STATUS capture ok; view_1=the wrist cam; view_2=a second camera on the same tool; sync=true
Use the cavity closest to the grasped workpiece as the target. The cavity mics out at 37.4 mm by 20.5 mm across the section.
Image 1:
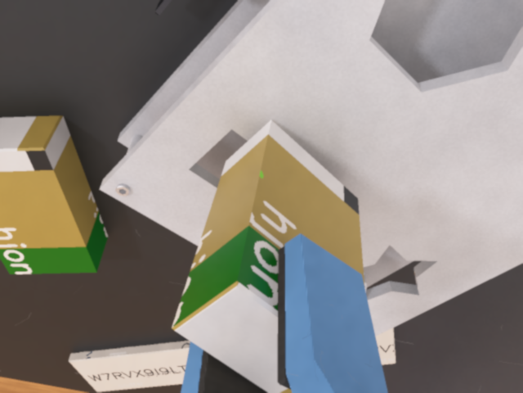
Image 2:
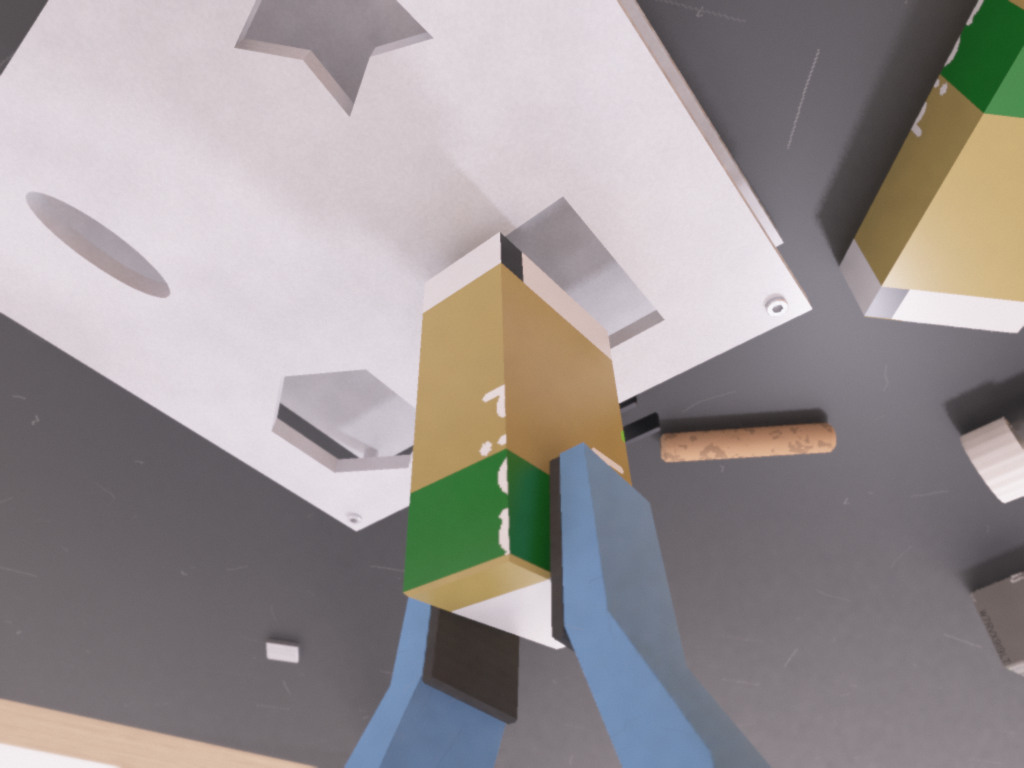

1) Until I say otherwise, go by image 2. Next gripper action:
Tilt the grasped workpiece's tail end 5° left and 8° closer to the camera, pivoting on its leading end. Shift the grasped workpiece 12 mm right and 3 mm closer to the camera. Then guide it straight in.
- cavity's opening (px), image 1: x=256, y=182
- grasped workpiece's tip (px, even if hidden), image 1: x=292, y=178
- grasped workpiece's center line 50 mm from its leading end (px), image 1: x=278, y=302
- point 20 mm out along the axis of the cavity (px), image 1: x=254, y=228
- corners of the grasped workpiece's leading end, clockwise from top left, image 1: x=229, y=160, x=271, y=121, x=354, y=197, x=311, y=228
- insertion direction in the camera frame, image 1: [0.01, -0.68, 0.74]
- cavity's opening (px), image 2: x=576, y=287
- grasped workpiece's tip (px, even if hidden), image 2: x=520, y=305
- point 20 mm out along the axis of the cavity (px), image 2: x=578, y=349
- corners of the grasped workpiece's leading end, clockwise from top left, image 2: x=429, y=280, x=499, y=233, x=602, y=328, x=537, y=363
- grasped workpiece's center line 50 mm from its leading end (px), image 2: x=531, y=523
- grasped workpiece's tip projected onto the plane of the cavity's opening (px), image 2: x=521, y=296
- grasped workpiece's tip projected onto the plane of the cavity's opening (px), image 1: x=292, y=171

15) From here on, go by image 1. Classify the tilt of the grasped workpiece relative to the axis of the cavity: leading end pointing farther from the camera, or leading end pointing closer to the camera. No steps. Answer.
farther

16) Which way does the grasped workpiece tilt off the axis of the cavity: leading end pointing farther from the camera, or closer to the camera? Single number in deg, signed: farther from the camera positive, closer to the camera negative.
8
